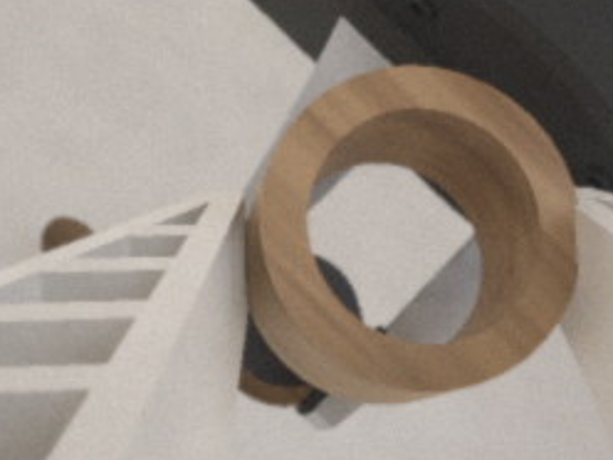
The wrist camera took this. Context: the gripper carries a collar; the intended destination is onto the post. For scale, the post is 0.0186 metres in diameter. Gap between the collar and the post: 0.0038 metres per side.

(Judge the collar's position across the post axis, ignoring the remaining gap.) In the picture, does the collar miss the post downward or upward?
It misses upward in the picture.
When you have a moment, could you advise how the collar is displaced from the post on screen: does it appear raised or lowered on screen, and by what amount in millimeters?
Raised, 6.4 mm
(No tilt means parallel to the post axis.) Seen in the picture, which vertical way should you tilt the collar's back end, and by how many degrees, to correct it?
Down, 4°
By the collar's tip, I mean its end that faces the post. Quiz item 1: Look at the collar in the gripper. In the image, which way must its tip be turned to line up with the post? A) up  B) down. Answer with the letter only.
A
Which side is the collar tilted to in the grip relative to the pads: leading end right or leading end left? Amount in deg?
10 degrees left
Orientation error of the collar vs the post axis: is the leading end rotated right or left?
left
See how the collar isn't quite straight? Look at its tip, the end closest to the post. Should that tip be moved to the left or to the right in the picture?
Right
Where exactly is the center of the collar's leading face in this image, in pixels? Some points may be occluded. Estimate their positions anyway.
(383, 262)
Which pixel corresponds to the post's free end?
(292, 318)
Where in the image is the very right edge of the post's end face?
(360, 318)
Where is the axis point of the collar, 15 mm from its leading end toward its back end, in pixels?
(413, 236)
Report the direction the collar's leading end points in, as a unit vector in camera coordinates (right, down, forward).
[-0.28, 0.21, 0.94]
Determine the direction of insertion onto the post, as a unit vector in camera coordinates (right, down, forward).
[-0.17, 0.14, 0.98]
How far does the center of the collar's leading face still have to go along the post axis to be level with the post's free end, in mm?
Can't tell exactly from nearly end-on: probably 8 to 23 mm. A side view would help.
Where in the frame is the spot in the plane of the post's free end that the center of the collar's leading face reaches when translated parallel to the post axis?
(374, 272)
